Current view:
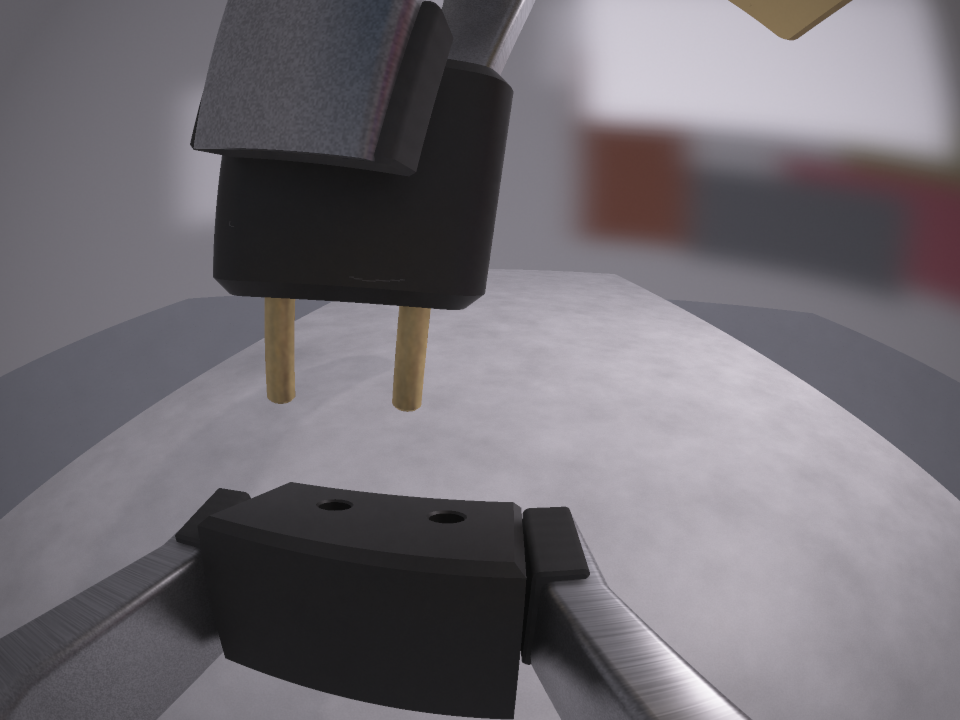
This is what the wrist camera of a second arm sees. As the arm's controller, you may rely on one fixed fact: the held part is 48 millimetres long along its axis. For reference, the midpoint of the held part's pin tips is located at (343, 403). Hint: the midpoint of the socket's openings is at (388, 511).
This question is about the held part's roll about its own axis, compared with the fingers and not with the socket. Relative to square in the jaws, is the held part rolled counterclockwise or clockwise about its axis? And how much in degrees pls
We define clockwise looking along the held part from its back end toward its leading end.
counterclockwise, 19°
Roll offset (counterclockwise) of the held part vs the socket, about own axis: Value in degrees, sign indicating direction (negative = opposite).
18
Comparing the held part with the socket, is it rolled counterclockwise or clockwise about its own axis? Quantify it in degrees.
counterclockwise, 18°
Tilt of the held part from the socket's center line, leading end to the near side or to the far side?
far side
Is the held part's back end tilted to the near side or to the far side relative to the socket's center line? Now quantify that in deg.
near side, 21°
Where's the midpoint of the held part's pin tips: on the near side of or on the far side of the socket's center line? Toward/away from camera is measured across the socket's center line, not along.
near side
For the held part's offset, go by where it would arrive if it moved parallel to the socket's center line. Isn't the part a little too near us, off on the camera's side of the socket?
Yes
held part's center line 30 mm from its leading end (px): (356, 191)
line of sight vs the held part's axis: 65°
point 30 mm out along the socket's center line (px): (391, 323)
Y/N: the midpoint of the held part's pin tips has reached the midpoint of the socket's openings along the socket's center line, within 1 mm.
no
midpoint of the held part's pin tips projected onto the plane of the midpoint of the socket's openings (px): (344, 516)
